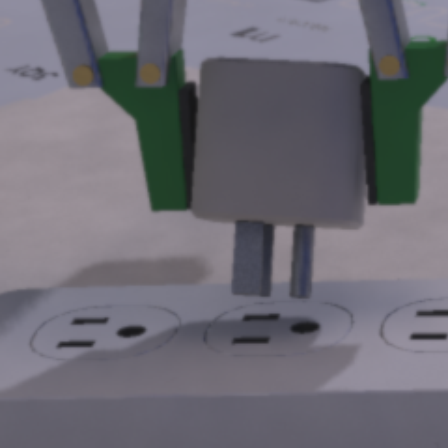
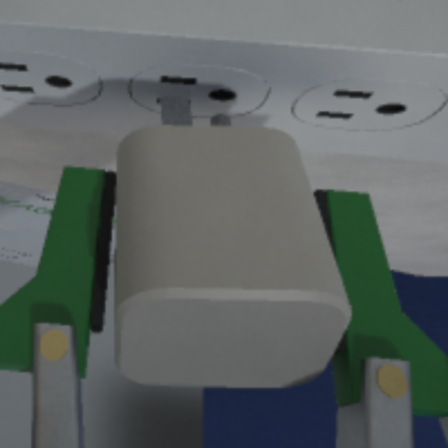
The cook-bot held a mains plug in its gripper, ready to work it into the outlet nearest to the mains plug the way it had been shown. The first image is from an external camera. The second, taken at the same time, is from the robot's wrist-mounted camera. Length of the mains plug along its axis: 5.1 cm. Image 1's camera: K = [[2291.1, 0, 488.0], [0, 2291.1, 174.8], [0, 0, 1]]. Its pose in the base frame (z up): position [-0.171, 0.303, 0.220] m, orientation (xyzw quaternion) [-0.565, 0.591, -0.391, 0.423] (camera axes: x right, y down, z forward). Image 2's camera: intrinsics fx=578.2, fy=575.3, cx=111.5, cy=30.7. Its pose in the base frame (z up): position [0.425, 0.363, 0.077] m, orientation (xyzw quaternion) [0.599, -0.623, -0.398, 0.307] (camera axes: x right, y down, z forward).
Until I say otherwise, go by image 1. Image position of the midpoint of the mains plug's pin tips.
(273, 296)

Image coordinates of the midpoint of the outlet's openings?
(278, 328)

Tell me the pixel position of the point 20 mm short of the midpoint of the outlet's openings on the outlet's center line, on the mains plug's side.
(270, 244)

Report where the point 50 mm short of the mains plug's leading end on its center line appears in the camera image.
(287, 72)

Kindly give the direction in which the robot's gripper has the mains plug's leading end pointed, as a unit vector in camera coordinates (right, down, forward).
[-0.05, 1.00, -0.06]

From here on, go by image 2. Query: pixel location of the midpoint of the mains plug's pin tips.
(194, 119)

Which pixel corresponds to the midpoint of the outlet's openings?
(197, 93)

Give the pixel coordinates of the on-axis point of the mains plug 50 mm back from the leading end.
(226, 340)

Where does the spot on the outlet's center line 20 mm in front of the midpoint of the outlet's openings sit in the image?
(195, 175)

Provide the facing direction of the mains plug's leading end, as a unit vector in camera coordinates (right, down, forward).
[0.01, -0.59, 0.81]

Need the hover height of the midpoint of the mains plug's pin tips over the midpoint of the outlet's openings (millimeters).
7.1 mm

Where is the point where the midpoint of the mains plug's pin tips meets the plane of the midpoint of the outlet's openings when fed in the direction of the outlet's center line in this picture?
(195, 91)

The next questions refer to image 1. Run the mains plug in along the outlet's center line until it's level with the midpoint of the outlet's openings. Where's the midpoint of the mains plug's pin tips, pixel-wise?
(276, 326)

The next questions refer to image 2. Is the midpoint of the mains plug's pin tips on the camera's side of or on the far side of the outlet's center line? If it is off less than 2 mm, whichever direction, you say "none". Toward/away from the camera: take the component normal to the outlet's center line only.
none

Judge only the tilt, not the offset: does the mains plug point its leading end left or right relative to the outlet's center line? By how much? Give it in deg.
left, 6.8°

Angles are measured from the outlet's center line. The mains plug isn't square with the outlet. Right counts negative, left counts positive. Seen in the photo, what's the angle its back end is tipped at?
-6.8°

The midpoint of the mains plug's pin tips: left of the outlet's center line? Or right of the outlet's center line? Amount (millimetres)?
left, 0.5 mm

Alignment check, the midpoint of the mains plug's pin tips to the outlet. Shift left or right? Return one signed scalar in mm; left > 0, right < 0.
-0.5

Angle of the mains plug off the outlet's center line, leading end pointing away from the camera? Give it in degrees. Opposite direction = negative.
23.4

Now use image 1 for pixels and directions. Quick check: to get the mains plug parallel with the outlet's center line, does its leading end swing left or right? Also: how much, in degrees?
right, 9.0°

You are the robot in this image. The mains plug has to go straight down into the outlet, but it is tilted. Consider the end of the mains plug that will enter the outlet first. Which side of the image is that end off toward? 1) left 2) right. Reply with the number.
1
